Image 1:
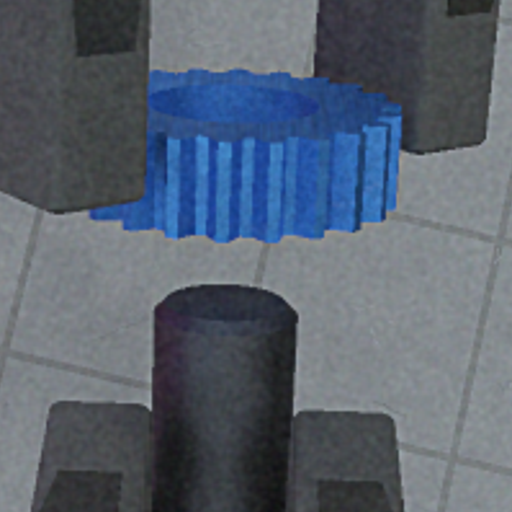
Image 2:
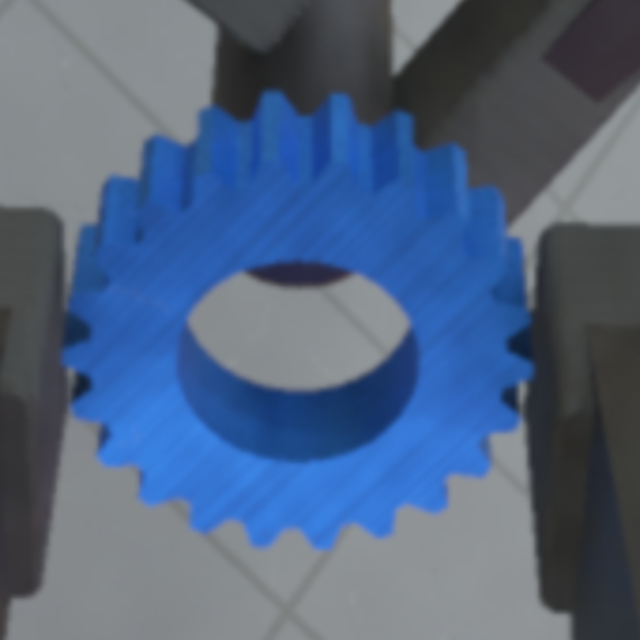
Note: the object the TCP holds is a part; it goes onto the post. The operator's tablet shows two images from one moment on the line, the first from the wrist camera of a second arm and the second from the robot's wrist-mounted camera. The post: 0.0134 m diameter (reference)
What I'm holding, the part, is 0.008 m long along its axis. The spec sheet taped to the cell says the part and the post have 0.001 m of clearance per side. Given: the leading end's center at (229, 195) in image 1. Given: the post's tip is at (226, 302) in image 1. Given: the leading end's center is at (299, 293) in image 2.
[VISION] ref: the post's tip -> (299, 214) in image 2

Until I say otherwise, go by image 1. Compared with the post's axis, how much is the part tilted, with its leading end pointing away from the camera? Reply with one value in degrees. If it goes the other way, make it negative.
0
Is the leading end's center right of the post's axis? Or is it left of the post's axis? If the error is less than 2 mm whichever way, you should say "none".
none
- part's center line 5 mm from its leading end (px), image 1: (231, 140)
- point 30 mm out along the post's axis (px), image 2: (291, 475)
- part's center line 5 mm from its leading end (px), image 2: (298, 335)
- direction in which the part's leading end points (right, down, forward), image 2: [0.00, -0.61, 0.79]
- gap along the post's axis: 10.0 mm
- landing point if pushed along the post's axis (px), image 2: (301, 213)
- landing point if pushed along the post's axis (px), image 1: (225, 302)
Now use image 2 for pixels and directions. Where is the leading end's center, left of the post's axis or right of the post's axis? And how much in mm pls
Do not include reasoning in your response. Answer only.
0.1 mm right
